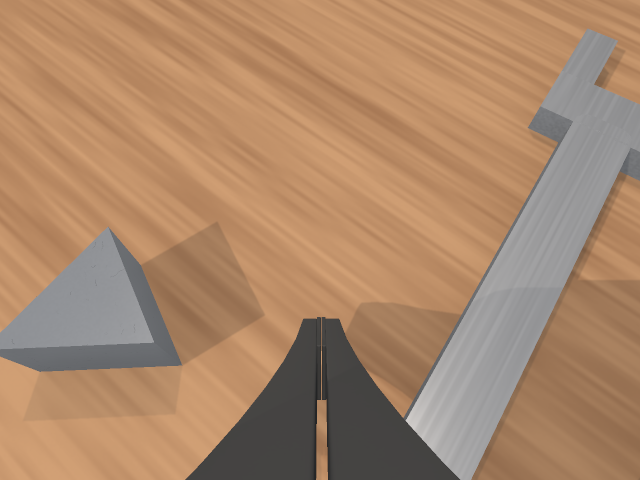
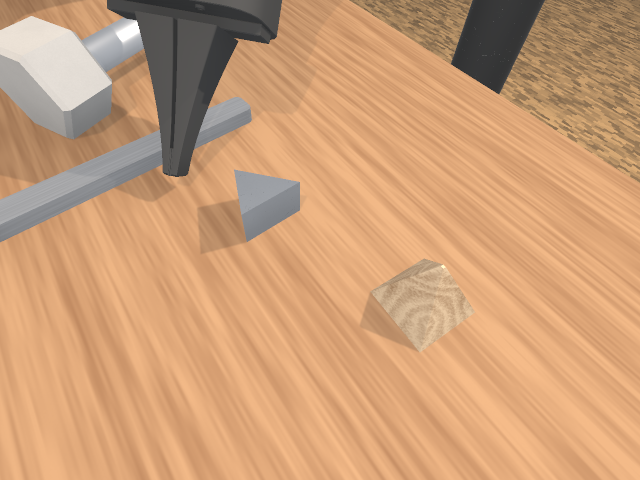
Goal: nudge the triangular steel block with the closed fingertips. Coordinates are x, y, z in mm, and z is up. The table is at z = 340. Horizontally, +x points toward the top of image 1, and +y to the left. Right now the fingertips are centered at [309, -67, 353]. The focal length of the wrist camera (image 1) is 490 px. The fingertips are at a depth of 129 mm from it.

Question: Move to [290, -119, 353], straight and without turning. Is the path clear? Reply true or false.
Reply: false

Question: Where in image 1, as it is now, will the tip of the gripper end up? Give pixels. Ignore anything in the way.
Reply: [534, 416]
